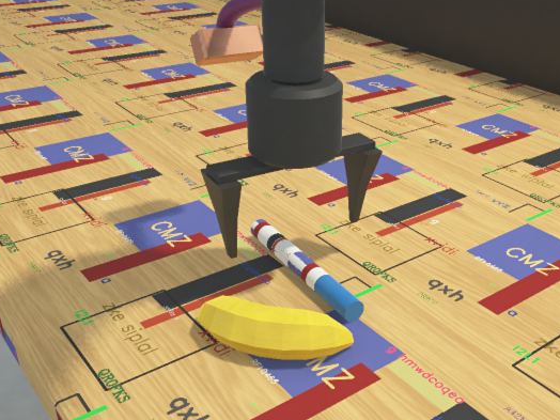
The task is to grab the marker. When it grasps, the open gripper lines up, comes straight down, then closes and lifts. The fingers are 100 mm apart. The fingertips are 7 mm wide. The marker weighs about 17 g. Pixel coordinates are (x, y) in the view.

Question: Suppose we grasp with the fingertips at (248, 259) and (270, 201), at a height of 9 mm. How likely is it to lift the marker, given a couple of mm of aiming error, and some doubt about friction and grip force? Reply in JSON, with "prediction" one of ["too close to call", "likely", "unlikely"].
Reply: {"prediction": "unlikely"}
